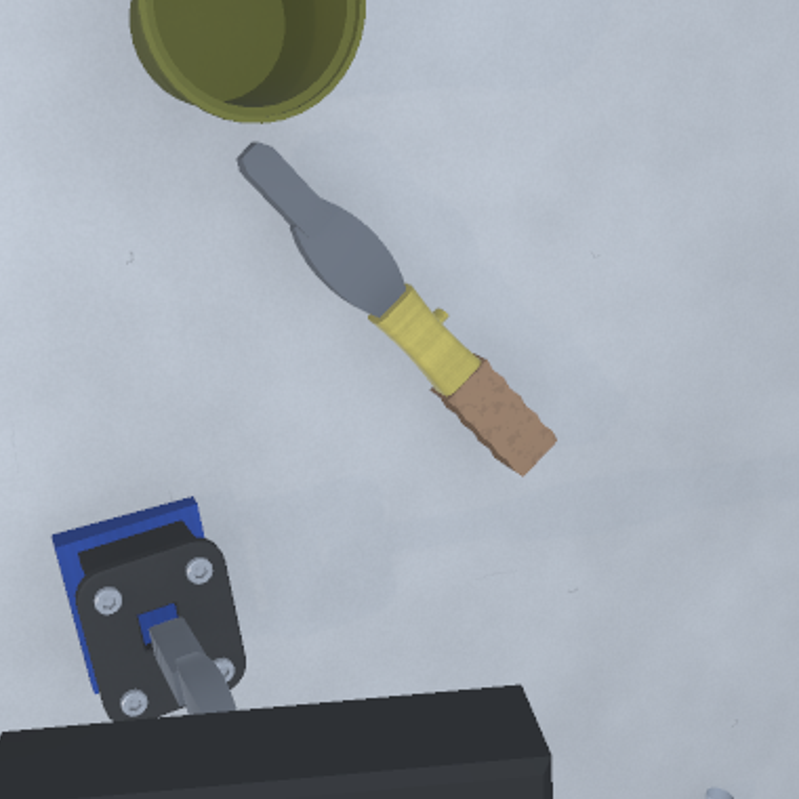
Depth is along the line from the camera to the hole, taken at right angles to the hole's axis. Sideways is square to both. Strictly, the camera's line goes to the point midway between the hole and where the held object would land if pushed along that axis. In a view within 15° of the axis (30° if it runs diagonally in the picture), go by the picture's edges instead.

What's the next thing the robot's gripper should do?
It's lined up and straight, so guide it straight in.
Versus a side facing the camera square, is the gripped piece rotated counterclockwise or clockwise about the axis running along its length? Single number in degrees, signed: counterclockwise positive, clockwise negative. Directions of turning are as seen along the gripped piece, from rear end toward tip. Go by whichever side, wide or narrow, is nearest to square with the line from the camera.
-14
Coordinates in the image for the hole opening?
[161, 627]
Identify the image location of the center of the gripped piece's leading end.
[166, 632]
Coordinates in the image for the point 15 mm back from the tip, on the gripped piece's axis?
[187, 671]
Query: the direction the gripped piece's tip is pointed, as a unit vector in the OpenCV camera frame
[-0.35, -0.23, 0.91]
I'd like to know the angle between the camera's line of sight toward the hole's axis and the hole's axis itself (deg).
30
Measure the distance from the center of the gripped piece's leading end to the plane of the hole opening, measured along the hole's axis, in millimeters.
2.3
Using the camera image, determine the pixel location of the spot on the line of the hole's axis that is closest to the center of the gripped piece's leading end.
[164, 632]
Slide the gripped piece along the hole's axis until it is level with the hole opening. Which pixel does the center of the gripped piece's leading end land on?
[163, 626]
